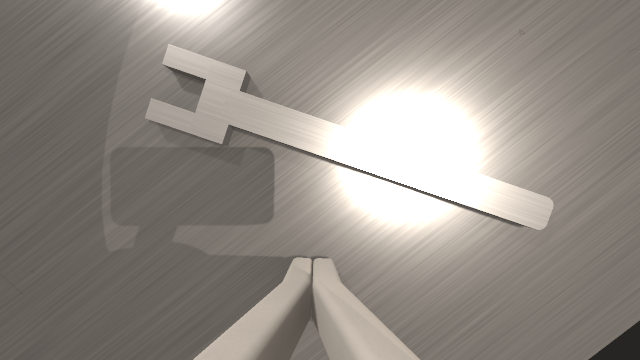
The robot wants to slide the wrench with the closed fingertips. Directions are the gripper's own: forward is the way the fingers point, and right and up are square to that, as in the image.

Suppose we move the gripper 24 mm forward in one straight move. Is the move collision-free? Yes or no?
No

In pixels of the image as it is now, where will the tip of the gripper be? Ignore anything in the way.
(313, 259)

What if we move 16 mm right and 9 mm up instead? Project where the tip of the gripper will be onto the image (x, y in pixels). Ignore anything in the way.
(346, 256)

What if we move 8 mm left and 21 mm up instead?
(295, 231)

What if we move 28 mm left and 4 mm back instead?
(252, 277)
